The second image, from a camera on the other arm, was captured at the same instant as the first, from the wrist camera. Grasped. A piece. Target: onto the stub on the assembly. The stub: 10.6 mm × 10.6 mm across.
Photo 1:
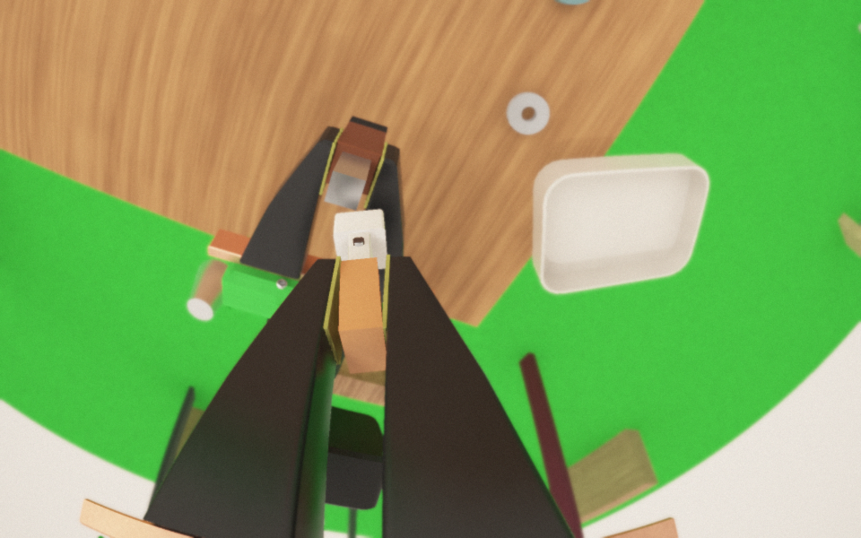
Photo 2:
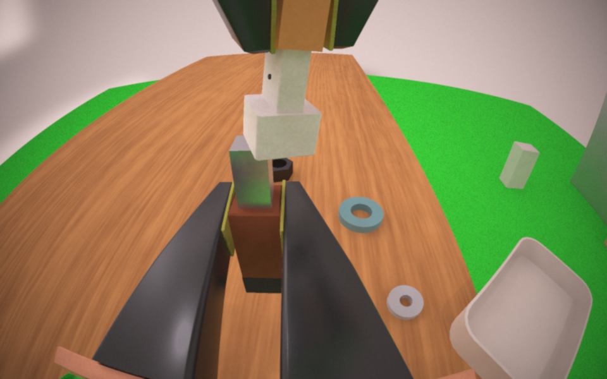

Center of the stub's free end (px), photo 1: (344, 191)
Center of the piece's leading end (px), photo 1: (361, 231)
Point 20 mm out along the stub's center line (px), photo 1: (334, 221)
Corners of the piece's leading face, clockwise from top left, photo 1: (334, 213), (382, 208), (385, 247), (341, 252)
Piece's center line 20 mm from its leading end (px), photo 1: (361, 271)
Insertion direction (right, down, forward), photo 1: [-0.08, -0.58, 0.81]
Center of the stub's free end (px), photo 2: (250, 142)
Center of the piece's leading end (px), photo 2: (277, 143)
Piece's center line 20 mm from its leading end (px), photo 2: (285, 63)
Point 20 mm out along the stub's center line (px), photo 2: (245, 73)
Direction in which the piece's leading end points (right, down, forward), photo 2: [-0.13, 0.79, 0.60]
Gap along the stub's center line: 3.9 mm
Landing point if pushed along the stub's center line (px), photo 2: (277, 157)
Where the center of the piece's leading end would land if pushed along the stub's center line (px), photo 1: (362, 225)
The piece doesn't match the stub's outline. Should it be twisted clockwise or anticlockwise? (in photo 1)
clockwise
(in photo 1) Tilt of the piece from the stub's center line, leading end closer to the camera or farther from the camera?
Closer
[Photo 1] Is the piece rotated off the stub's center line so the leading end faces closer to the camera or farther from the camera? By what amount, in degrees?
3 degrees closer
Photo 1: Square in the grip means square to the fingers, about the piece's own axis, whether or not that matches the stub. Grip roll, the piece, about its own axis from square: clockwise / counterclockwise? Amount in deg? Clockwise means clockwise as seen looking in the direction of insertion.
0 degrees
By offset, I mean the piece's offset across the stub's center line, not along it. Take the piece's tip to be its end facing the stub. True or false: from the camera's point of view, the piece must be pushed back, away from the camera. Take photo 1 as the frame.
False
